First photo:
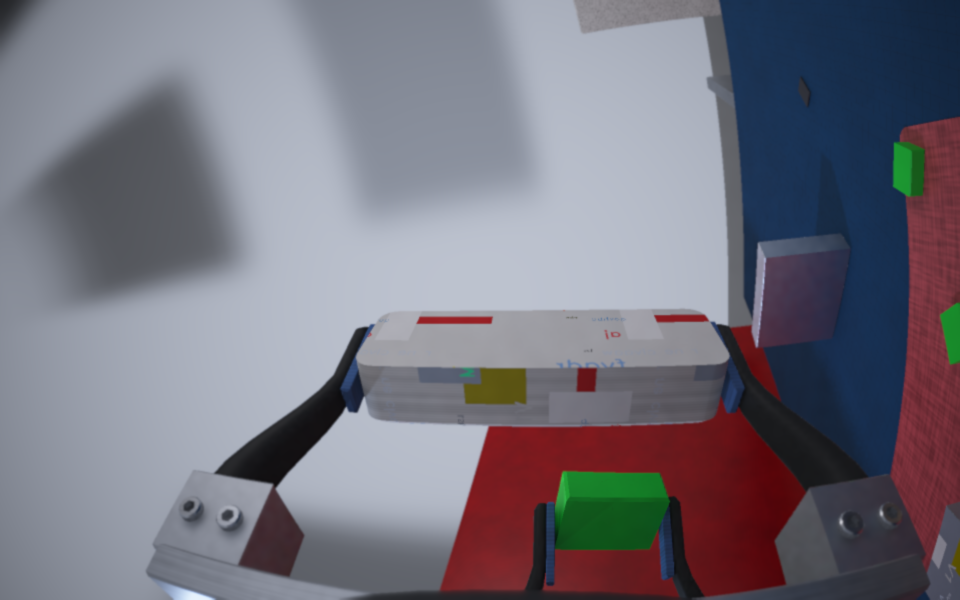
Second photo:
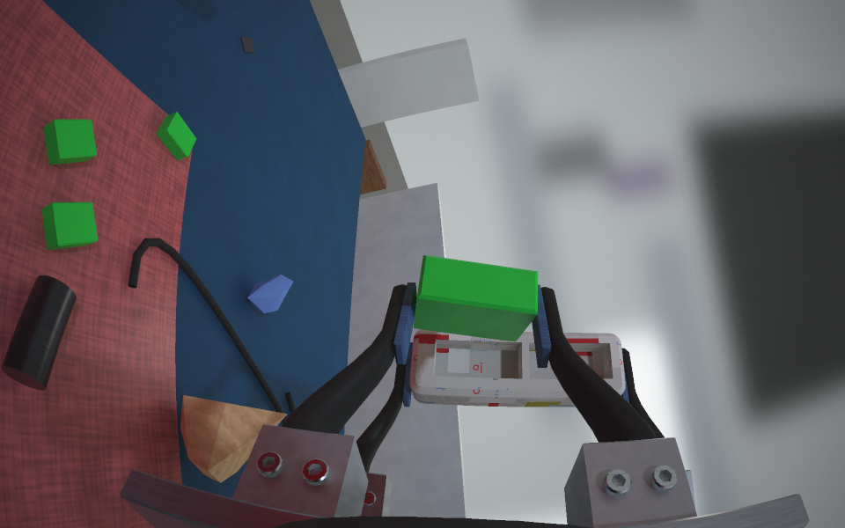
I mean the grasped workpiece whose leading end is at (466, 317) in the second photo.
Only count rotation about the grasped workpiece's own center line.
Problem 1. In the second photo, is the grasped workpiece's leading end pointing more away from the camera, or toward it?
away
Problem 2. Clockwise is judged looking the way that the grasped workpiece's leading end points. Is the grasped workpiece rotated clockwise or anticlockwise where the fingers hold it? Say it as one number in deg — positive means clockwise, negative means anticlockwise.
+3
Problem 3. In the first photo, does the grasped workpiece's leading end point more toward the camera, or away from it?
toward
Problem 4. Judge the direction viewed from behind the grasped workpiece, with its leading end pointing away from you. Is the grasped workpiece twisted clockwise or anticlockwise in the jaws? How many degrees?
clockwise, 3°
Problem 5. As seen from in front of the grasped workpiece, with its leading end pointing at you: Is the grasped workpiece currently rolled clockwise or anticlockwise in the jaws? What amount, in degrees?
anticlockwise, 3°
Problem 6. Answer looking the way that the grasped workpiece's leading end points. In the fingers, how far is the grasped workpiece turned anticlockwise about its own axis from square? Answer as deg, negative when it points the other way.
-3
